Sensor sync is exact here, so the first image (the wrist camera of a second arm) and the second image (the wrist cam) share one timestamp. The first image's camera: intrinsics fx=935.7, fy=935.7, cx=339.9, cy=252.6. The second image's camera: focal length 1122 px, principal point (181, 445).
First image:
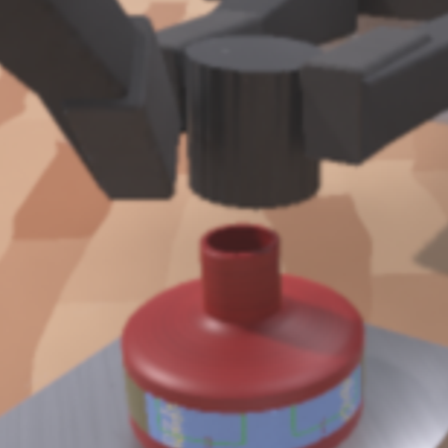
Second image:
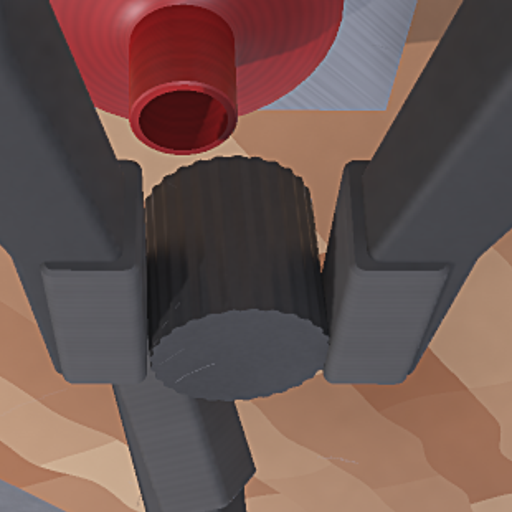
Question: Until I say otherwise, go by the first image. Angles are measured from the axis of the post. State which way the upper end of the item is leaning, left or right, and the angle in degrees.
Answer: Right, 3 degrees
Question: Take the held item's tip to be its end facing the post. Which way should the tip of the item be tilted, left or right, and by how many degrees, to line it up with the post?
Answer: Right, 3 degrees
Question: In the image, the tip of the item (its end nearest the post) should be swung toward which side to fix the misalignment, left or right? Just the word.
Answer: right
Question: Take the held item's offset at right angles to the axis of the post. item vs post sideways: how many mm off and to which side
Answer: 2.9 mm, right
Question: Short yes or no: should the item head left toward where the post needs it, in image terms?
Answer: Yes
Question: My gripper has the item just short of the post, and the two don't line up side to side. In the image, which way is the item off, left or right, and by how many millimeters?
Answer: Right, 2.9 mm
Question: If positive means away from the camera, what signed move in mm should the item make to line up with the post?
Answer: +5.1 mm
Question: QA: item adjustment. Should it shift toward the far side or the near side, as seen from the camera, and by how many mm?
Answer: Far side, 5.1 mm
